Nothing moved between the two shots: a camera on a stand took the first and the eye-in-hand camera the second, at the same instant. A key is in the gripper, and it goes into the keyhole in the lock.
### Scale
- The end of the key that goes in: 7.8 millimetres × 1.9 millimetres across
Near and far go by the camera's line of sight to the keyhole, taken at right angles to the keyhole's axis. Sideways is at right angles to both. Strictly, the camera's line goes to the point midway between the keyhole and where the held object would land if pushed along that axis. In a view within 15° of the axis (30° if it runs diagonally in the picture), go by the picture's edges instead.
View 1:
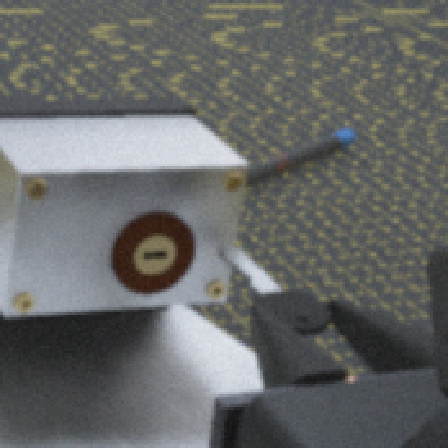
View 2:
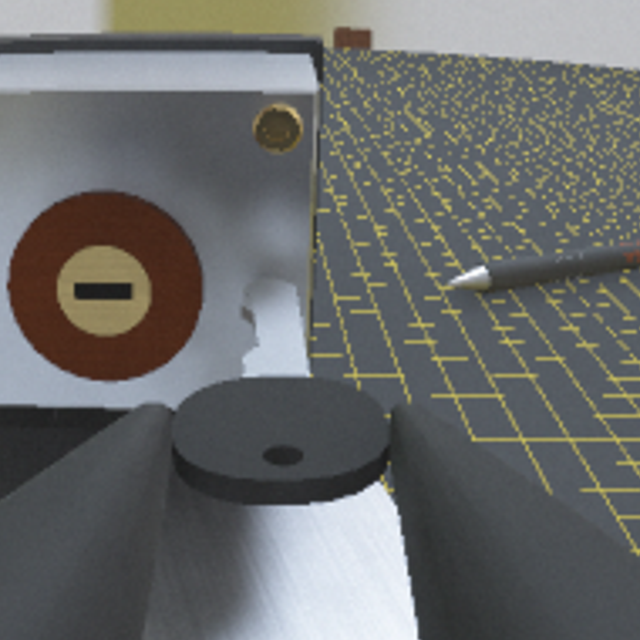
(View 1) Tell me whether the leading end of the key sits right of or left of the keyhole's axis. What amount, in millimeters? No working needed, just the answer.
right, 17.5 mm
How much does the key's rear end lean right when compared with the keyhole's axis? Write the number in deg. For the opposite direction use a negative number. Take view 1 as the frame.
1
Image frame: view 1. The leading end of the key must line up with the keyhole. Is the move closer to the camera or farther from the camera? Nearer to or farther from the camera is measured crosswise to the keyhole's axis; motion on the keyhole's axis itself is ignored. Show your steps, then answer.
View 1: leading end at (222, 247), keyhole at (155, 255)
View 2: leading end at (266, 284), keyhole at (103, 291)
Let g be the gap along the axis, d the offset away from view 1's camera, and s the offset to the right in view 1
s ≈ 17.5 mm
In view 1 it looks 12.7 mm out along the axis: 0.58 g + 0.82 d - 0.03 s = 12.7
In view 2 it looks 20.5 mm across the axis (right is positive): 0.95 d + 0.3 s = 20.5
Solving: g = 0.1 mm, d = 16.1 mm
Final answer: closer
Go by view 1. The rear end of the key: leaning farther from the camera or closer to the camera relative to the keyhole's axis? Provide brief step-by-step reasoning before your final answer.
Leading end at (222, 247)
50 mm back along its center line: (300, 322)
If it were straight, that would be at (294, 319)
The difference has a component of 6.5 px farther from the camera
At about 2.6 px/mm, that's 6.5 / 2.6 = 2.5 mm
Its rear end leans asin(2.5 / 50) = 3° that way, so its leading end points closer to the camera
Final answer: farther
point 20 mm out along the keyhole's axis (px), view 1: (180, 283)
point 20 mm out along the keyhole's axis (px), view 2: (78, 344)
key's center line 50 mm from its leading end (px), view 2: (282, 464)
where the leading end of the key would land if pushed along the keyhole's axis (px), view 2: (267, 284)
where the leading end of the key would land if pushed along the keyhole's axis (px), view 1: (222, 247)
